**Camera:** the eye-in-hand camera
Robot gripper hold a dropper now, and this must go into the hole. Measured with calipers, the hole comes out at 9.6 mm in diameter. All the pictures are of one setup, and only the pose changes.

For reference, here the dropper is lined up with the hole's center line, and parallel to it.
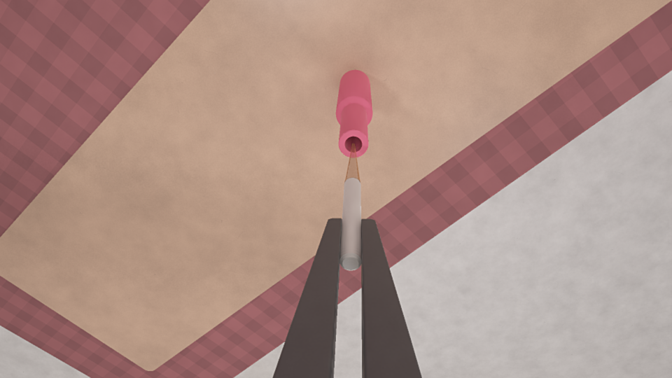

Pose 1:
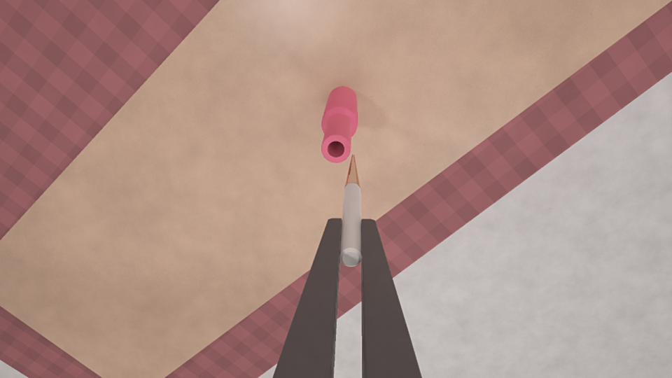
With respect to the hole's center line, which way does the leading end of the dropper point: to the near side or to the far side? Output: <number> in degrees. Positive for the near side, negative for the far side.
0
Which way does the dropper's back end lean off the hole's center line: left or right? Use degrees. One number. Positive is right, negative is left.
0
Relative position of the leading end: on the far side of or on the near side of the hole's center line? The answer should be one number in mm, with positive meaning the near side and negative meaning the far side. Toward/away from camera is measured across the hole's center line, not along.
-2
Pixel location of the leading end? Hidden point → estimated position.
(353, 155)
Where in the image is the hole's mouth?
(335, 149)
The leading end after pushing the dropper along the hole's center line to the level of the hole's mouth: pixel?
(353, 154)

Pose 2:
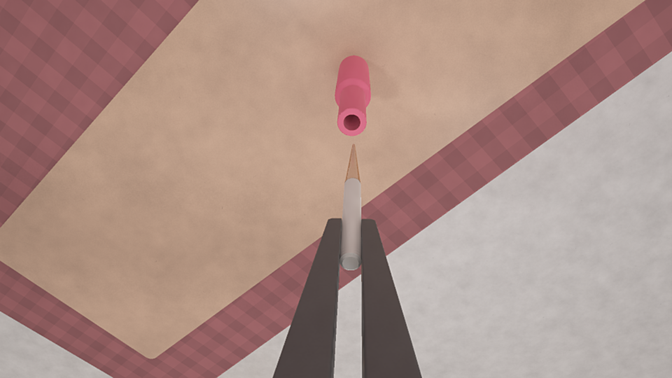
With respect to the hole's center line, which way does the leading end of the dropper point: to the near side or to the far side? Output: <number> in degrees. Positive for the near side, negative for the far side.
0
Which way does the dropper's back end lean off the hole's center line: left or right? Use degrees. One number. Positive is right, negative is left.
0
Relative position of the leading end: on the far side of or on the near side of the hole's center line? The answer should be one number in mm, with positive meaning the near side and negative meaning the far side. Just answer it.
-9
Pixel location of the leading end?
(353, 145)
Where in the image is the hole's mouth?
(351, 122)
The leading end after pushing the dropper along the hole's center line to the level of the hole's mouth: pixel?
(353, 137)

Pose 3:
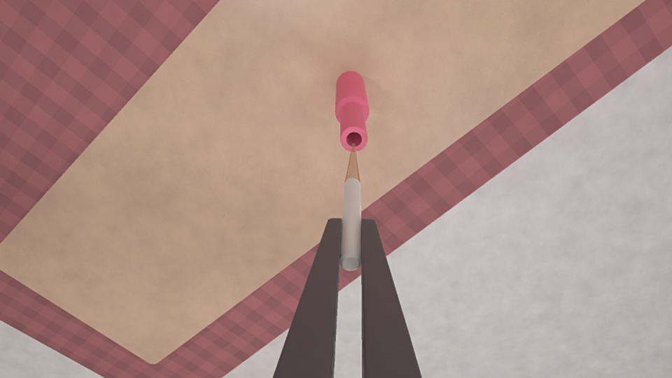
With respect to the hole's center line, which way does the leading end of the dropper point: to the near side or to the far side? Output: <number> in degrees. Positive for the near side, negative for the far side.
0
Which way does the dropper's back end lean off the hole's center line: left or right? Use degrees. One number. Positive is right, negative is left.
-2
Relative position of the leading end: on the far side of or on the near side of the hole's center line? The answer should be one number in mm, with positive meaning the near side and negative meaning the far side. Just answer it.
+7
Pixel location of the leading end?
(353, 144)
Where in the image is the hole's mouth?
(354, 139)
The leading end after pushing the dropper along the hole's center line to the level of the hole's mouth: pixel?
(352, 129)

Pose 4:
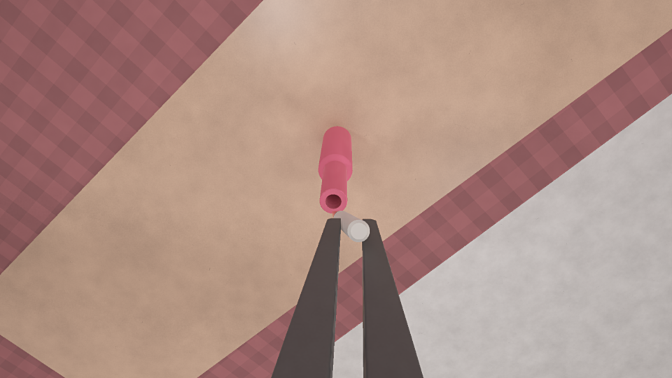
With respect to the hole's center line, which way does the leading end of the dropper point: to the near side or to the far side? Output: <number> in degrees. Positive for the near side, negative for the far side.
-24
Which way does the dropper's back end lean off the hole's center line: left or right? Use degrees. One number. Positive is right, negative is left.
+5
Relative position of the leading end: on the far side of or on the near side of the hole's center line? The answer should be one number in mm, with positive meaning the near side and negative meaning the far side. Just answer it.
-2
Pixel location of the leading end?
(333, 212)
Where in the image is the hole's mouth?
(333, 201)
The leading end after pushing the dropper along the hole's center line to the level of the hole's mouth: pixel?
(333, 204)
